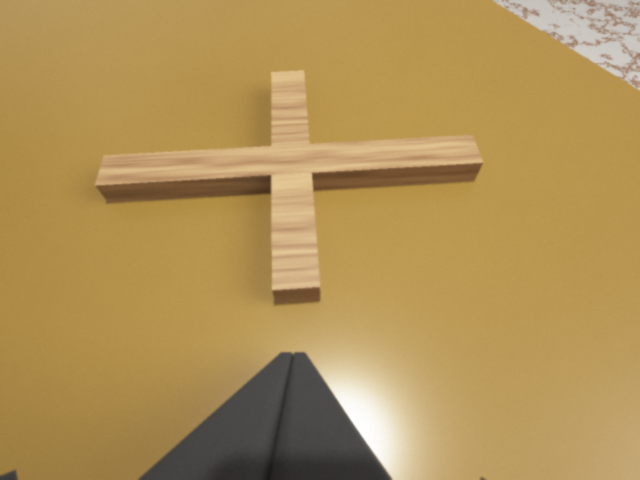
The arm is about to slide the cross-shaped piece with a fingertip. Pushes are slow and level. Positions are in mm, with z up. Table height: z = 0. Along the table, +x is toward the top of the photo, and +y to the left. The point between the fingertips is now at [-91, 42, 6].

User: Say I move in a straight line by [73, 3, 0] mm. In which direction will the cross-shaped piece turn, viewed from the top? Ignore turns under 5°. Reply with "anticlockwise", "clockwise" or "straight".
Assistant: straight

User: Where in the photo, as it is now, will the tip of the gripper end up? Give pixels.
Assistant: [291, 187]

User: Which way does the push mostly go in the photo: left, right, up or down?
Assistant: up

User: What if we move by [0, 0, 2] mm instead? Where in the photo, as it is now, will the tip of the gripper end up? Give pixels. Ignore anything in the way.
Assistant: [293, 369]

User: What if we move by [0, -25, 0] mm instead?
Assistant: [373, 371]
